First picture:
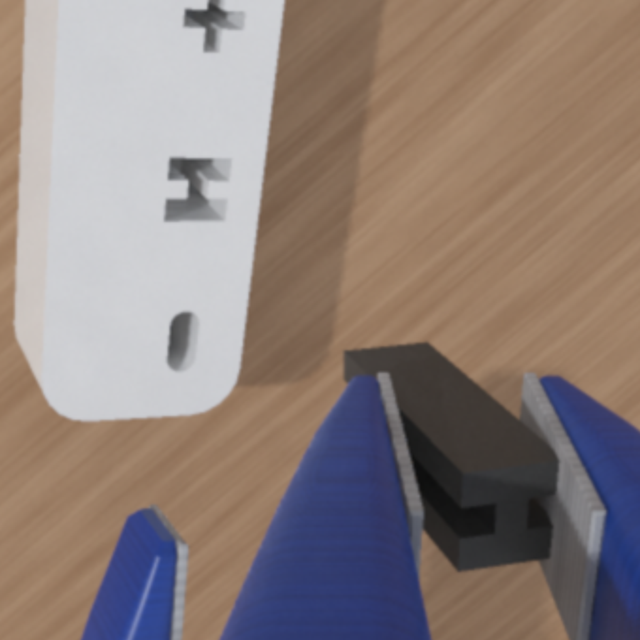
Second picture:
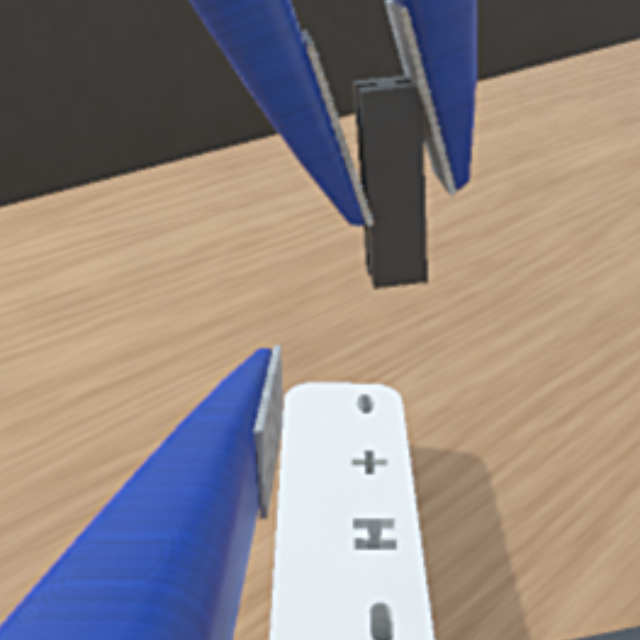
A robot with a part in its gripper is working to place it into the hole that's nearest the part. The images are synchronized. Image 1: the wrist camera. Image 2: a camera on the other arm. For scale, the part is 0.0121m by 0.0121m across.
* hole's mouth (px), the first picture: [197, 190]
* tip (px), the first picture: [385, 387]
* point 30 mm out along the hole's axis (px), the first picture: [252, 244]
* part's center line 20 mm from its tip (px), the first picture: [438, 442]
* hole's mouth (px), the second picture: [375, 534]
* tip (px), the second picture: [396, 276]
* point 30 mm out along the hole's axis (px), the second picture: [381, 454]
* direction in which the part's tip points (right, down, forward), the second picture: [0.07, 0.86, 0.50]
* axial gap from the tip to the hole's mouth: 84.0 mm
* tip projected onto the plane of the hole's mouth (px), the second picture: [375, 536]
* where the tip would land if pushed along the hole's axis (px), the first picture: [197, 195]

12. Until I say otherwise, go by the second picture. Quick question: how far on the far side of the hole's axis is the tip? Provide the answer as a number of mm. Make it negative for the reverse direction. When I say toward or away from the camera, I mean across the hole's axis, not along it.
-1.1

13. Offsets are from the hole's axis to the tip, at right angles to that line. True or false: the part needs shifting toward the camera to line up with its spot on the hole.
False

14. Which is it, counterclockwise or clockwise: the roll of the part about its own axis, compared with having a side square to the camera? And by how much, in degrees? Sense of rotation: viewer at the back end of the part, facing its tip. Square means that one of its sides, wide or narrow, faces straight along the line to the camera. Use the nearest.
9.4° counterclockwise

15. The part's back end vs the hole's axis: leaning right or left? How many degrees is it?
7.0° left

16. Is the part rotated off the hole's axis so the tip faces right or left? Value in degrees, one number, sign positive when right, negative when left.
7.0

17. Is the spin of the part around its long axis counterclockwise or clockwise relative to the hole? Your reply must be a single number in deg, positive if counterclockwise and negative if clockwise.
6.1

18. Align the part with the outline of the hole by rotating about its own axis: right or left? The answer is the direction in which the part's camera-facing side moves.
left

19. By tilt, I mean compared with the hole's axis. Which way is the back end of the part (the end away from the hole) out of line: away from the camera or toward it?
Away from the camera
